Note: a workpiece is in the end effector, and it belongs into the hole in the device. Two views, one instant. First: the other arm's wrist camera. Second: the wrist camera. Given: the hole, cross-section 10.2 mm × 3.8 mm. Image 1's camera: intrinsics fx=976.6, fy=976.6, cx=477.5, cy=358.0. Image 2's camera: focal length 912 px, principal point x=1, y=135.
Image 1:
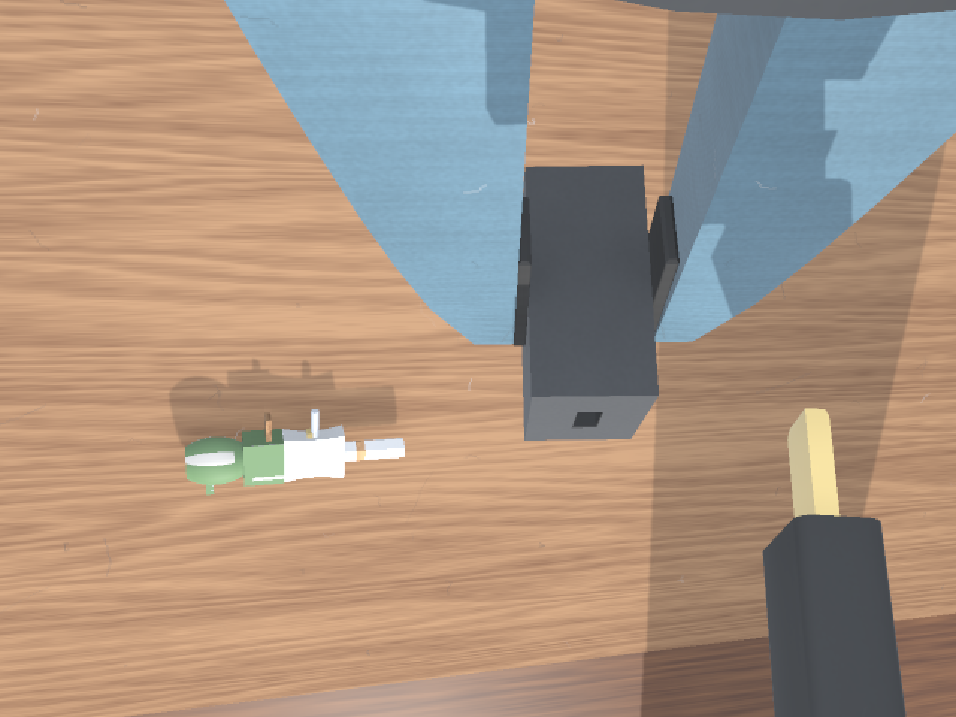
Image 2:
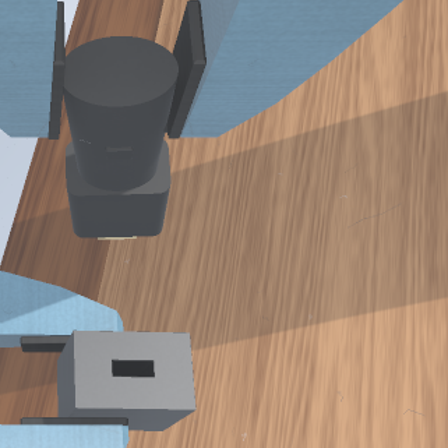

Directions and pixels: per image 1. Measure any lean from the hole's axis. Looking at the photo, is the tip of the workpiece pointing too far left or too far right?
It's pointing too far right.

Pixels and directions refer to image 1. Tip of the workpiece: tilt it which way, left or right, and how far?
2° to the left

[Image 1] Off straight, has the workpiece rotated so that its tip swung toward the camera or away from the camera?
Away from the camera

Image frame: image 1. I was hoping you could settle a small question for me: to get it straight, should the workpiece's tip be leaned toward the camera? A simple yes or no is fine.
Yes

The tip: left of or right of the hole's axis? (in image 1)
Right

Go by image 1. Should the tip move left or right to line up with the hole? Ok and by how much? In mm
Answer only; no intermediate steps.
Left, 34 mm

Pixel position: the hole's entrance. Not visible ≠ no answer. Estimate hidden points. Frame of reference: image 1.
x=587, y=420

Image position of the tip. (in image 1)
x=806, y=419

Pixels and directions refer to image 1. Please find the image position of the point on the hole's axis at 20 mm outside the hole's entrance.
x=592, y=546

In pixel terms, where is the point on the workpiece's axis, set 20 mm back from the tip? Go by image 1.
x=819, y=543

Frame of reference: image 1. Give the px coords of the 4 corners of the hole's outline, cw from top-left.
x=578, y=412, x=602, y=412, x=595, y=427, x=572, y=427

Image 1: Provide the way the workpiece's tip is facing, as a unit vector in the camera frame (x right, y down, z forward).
[0.06, -0.89, 0.45]

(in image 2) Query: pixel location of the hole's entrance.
x=133, y=368

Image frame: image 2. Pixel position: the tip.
x=116, y=233

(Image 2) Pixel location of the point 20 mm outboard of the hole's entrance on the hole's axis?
x=149, y=351

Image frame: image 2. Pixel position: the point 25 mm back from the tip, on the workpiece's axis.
x=117, y=205

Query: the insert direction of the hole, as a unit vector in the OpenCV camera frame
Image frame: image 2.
[-0.05, 0.43, 0.90]

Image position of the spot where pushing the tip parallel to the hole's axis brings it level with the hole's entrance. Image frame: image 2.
x=116, y=234

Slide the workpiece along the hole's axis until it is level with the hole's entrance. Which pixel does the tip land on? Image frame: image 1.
x=806, y=413

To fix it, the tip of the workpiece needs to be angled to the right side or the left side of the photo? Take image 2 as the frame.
It needs to be angled to the left side.

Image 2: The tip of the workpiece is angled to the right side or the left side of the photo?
It is angled to the right side.

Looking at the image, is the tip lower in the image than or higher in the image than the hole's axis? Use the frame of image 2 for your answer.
Higher

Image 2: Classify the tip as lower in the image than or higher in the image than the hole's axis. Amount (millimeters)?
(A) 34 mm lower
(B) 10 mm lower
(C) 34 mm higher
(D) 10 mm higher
C
